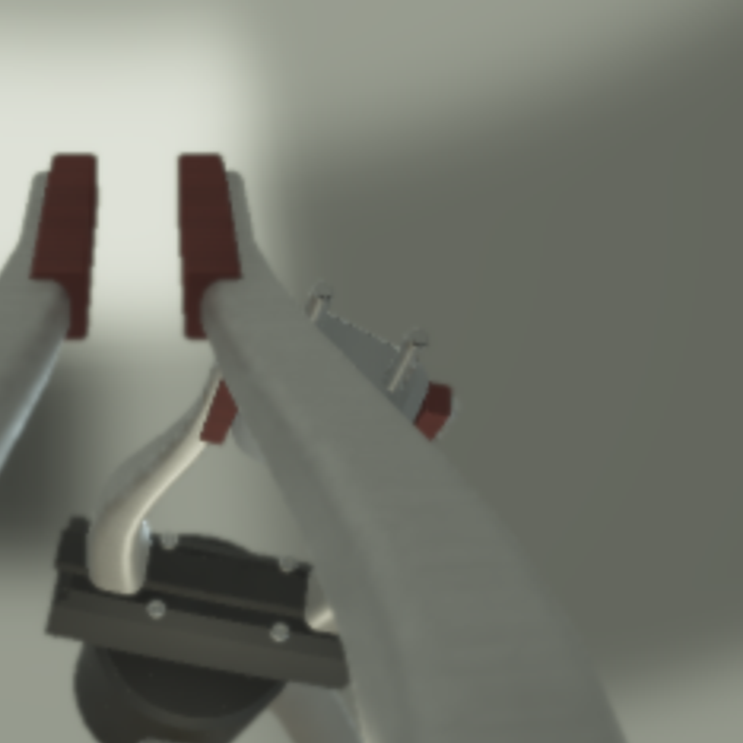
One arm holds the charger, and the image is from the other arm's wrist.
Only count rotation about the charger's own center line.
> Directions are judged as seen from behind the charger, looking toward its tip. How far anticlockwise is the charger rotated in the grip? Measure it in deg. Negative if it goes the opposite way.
+19
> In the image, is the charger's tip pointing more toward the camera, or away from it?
Toward
